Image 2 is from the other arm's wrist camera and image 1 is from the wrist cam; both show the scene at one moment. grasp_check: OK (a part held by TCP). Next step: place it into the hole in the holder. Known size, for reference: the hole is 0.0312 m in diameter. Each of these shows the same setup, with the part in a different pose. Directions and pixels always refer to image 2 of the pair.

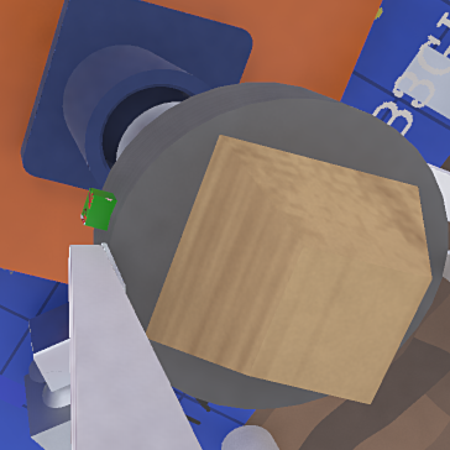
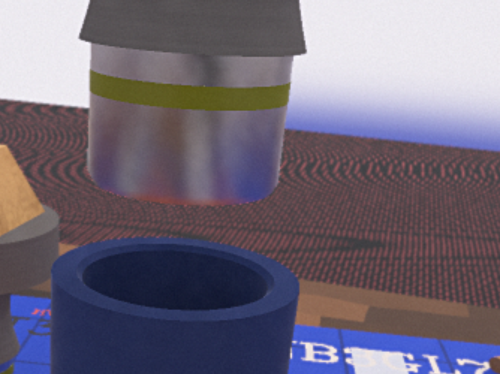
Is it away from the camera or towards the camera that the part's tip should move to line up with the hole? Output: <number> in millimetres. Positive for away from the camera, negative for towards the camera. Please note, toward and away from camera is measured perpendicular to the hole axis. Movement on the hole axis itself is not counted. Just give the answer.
0.0
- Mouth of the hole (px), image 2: [175, 273]
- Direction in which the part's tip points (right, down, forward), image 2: [-0.06, 0.90, 0.42]

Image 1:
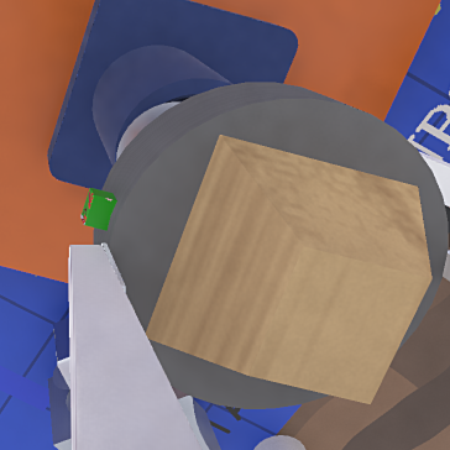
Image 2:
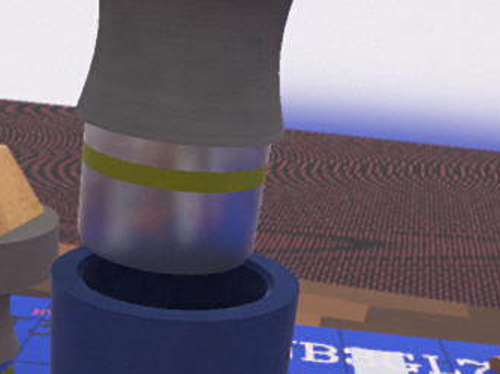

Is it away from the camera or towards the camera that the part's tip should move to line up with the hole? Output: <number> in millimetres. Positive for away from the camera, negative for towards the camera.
-5.8
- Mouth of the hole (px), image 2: [175, 273]
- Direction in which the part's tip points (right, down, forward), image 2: [-0.10, 0.89, 0.45]
